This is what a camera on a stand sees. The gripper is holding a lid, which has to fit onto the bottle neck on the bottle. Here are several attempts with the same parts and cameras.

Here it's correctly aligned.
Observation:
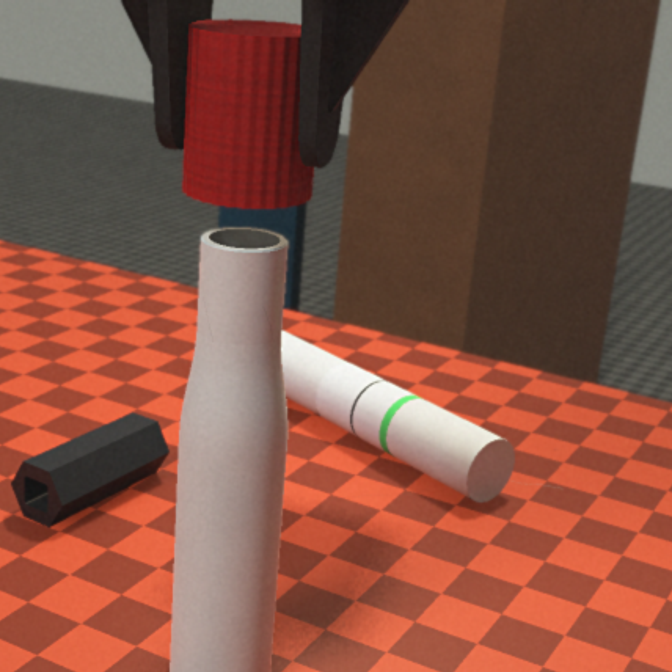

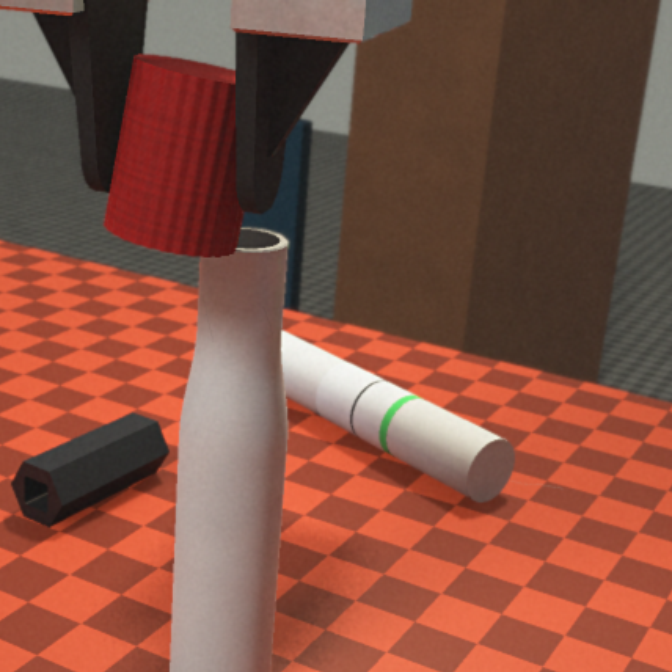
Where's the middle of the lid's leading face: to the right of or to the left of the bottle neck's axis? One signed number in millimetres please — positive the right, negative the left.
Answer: -11.1
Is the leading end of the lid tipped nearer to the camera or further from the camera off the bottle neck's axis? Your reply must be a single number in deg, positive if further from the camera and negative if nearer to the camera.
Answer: -2.3
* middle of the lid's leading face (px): [170, 236]
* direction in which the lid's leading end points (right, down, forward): [-0.20, 0.92, 0.32]

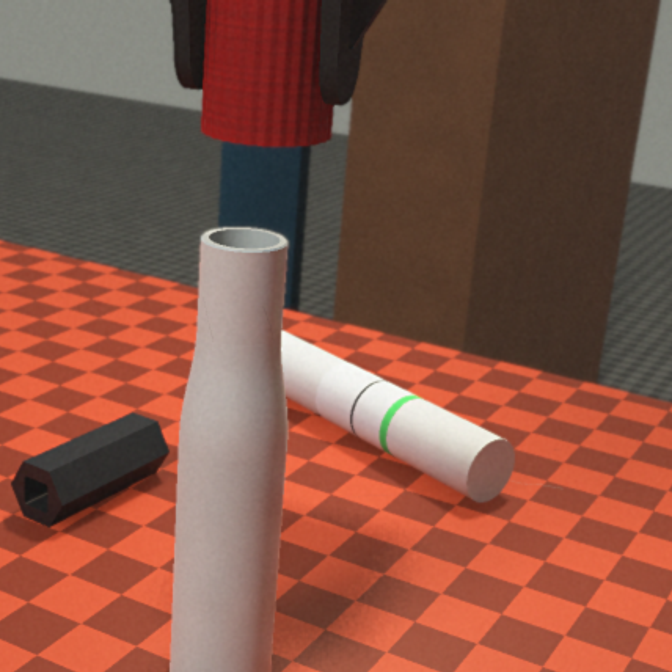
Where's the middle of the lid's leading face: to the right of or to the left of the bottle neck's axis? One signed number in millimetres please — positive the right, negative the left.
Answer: +2.3
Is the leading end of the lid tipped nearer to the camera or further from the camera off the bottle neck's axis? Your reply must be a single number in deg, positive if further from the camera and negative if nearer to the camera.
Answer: 0.0
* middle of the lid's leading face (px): [266, 133]
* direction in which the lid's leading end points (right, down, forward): [-0.05, 0.93, 0.37]

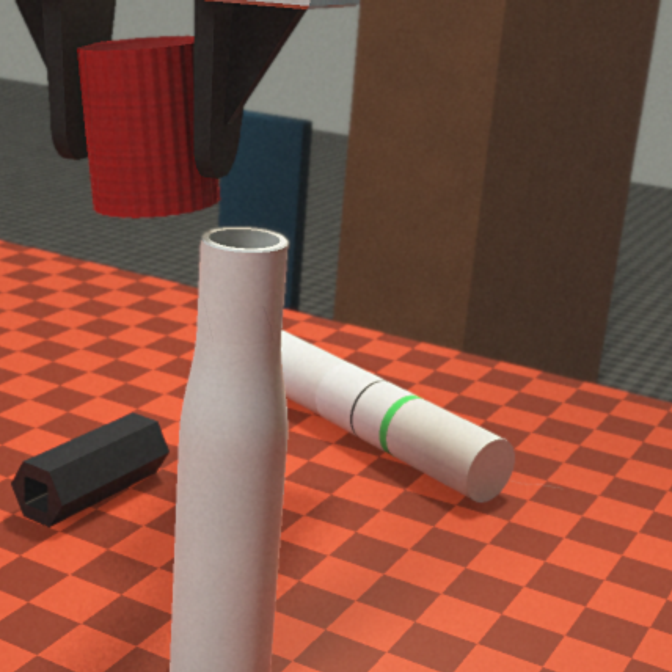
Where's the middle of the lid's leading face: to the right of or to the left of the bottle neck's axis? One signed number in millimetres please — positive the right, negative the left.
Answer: -13.7
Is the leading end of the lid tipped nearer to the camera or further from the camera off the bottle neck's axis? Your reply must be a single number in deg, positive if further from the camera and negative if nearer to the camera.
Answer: -2.2
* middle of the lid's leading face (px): [157, 203]
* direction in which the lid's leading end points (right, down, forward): [0.07, 0.94, 0.33]

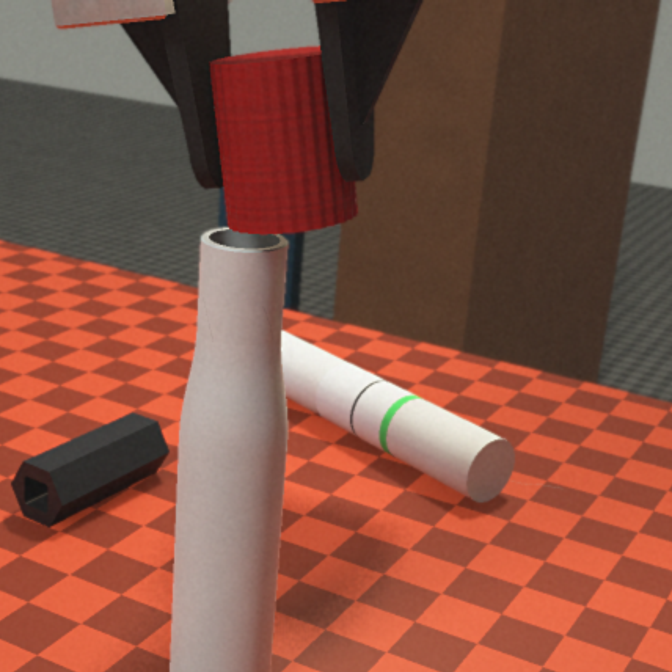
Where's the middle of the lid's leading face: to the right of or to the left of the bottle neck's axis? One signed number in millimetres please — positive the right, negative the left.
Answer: +7.2
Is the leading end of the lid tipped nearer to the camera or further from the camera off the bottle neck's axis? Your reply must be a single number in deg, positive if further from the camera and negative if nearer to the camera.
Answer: -3.0
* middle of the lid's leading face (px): [292, 219]
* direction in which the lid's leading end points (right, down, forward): [0.11, 0.94, 0.31]

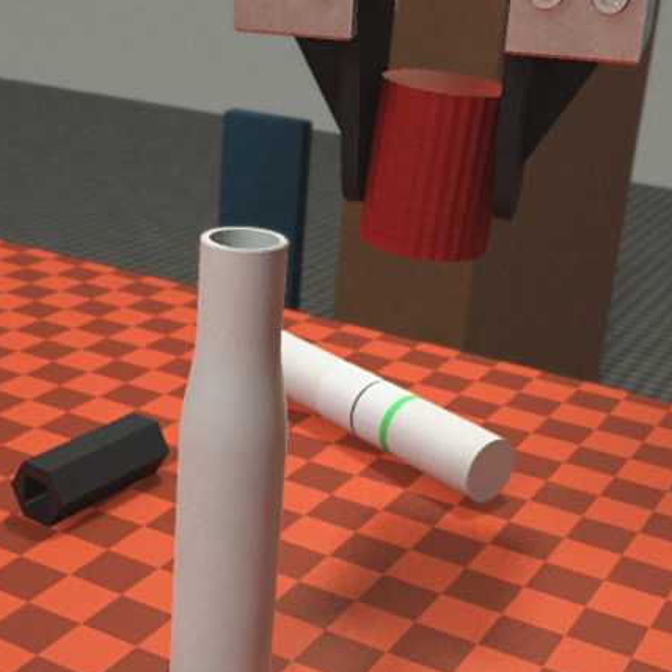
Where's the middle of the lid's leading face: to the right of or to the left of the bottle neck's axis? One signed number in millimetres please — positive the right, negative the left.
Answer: +27.2
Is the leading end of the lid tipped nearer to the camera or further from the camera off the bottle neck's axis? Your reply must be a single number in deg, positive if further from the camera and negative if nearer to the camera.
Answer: +1.0
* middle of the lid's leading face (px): [421, 241]
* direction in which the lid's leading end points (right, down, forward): [-0.10, 0.92, 0.39]

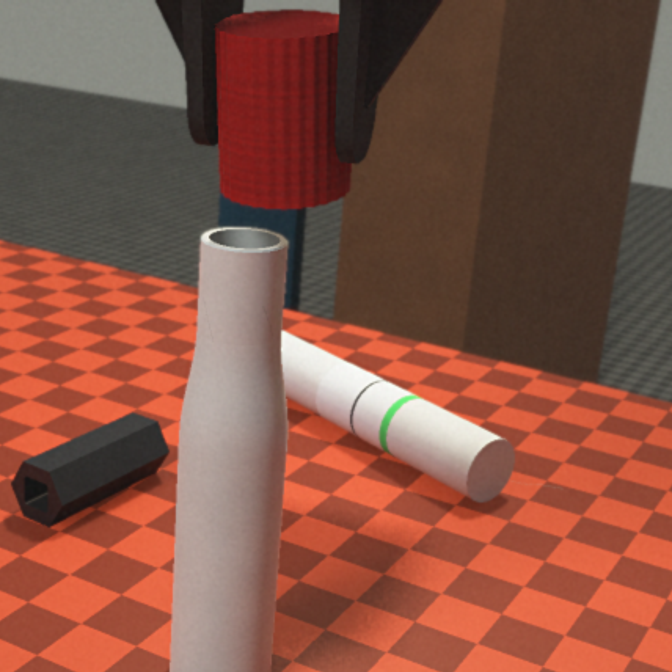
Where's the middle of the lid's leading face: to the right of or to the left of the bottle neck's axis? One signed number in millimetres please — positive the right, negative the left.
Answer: +5.7
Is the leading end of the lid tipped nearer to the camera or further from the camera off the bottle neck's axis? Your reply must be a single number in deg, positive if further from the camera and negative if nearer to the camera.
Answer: +5.4
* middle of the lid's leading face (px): [285, 187]
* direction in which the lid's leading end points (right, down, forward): [0.03, 0.89, 0.45]

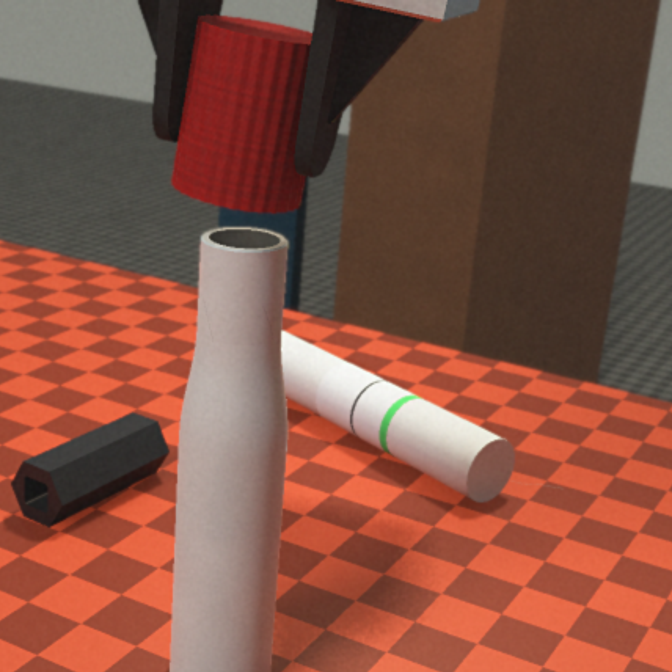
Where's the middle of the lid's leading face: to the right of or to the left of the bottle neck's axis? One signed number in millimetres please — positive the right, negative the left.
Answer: -1.7
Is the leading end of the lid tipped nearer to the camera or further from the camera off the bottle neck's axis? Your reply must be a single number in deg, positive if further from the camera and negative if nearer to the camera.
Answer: +0.1
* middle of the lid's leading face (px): [235, 193]
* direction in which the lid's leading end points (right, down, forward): [-0.17, 0.91, 0.37]
